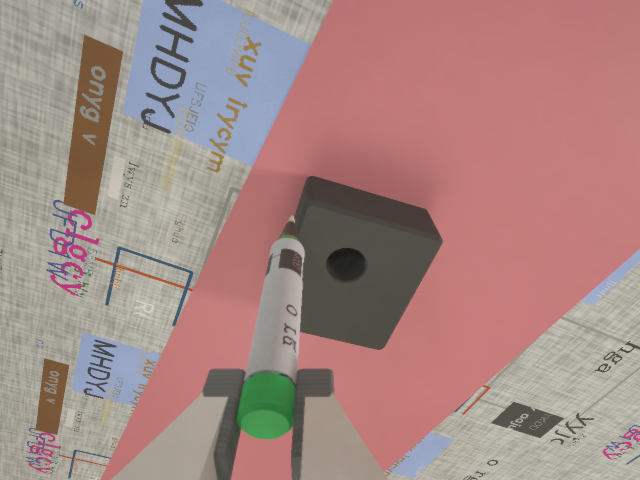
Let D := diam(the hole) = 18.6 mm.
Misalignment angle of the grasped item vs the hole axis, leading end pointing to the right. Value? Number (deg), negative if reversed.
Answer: 0

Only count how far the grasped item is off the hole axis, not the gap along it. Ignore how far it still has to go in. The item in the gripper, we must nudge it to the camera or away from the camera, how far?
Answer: Away from the camera, 29 mm.

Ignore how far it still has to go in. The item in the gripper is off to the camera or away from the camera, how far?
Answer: To the camera, 29 mm.

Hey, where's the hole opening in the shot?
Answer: (346, 265)

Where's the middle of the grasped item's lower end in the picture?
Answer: (292, 216)

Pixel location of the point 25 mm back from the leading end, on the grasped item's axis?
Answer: (287, 249)

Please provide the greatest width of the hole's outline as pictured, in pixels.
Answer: 40 px

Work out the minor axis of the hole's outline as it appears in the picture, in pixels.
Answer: 33 px

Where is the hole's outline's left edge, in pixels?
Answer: (325, 265)

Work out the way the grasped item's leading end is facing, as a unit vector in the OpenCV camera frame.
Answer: [0.00, -0.51, 0.86]

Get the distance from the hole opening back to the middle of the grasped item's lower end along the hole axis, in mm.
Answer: 7 mm

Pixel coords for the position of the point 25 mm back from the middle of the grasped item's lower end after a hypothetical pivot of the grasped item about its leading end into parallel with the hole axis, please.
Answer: (287, 249)

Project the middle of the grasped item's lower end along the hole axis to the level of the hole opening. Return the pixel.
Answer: (293, 208)
